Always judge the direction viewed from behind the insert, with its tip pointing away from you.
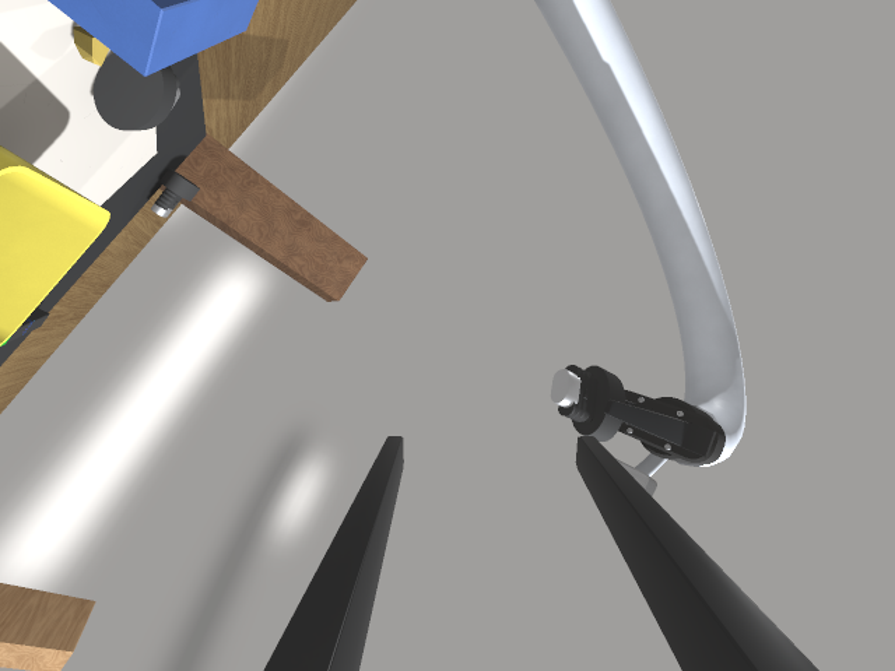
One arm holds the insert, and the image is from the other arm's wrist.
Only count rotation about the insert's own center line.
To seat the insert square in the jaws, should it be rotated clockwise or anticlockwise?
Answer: Anticlockwise
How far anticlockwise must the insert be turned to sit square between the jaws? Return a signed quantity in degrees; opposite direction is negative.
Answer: 18
